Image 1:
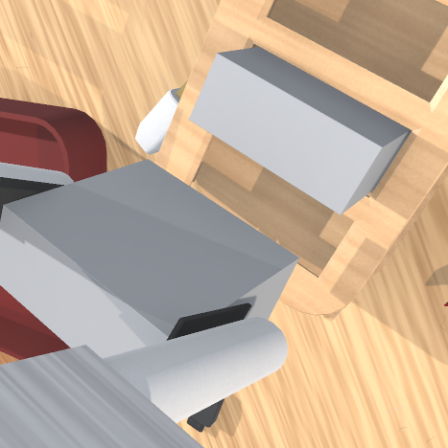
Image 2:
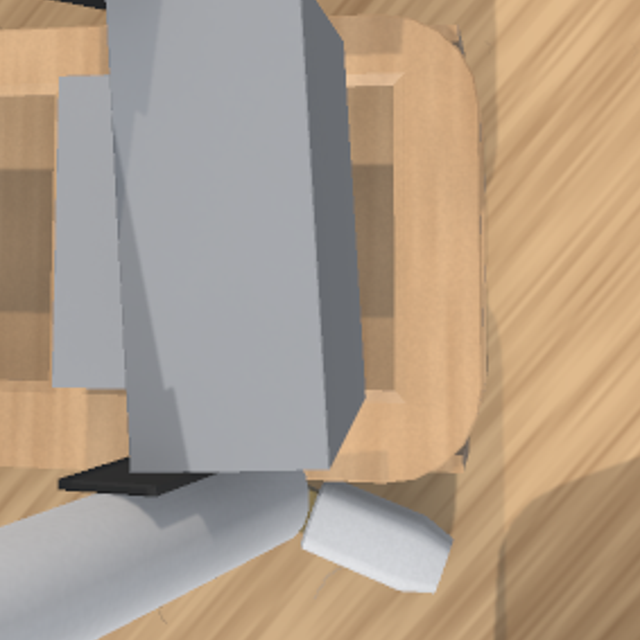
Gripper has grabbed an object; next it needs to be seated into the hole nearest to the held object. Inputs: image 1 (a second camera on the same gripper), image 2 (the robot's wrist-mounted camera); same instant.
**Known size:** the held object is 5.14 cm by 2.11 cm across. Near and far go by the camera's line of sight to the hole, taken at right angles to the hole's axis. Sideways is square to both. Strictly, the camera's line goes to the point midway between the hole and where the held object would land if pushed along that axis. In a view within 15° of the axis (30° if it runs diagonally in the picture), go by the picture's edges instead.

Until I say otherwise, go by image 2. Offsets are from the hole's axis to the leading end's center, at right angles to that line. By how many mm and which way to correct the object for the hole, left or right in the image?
1 mm right
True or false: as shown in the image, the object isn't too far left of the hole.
False
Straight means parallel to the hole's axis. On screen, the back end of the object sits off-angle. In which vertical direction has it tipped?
Down
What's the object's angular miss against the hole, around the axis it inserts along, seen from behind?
3 degrees counterclockwise
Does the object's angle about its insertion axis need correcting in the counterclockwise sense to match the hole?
No.
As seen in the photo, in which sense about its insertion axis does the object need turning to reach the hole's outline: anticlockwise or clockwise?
clockwise
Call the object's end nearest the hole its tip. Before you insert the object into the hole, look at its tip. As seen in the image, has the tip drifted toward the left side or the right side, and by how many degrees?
The left side, 2 degrees
